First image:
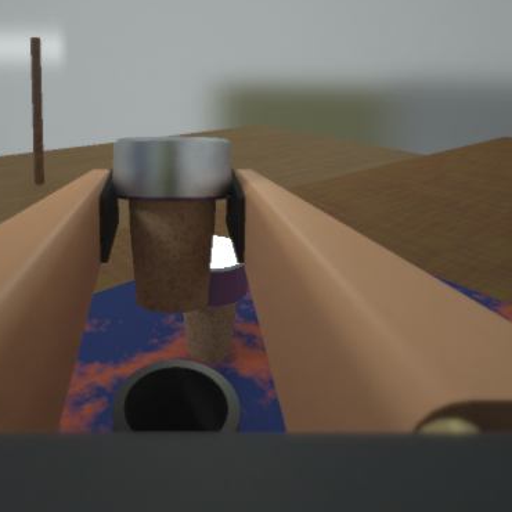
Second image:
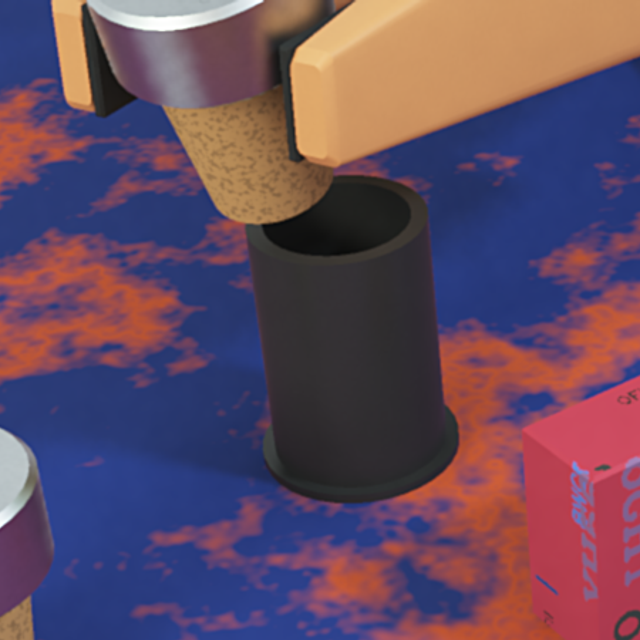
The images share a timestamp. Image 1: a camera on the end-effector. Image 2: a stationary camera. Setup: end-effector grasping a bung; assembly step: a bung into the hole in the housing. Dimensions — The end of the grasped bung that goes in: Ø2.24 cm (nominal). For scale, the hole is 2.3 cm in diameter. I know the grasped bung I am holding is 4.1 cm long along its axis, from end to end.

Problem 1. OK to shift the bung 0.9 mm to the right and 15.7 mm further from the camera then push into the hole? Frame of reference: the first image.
No. That move goes the wrong way. Tilt the bung's rear end 14.3 degrees nearer to the camera, pivoting on its leading end. Shift the bung 0.9 mm to the right and 15.7 mm nearer to the camera. Then push it straight in.
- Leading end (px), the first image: [172, 301]
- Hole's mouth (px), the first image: [176, 403]
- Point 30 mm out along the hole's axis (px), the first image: [176, 273]
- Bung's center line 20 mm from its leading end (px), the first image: [172, 220]
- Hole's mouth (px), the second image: [336, 218]
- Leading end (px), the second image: [272, 181]
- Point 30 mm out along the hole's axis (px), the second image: [316, 38]
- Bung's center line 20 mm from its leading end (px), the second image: [236, 72]
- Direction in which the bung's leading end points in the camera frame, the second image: [0.16, 0.67, 0.73]
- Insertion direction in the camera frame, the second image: [0.04, 0.82, 0.57]
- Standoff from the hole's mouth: 14.5 mm
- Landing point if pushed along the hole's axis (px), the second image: [283, 267]
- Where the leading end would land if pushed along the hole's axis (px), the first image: [172, 355]

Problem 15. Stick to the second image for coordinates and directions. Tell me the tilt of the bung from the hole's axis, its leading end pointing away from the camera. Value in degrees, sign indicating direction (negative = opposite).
11.5
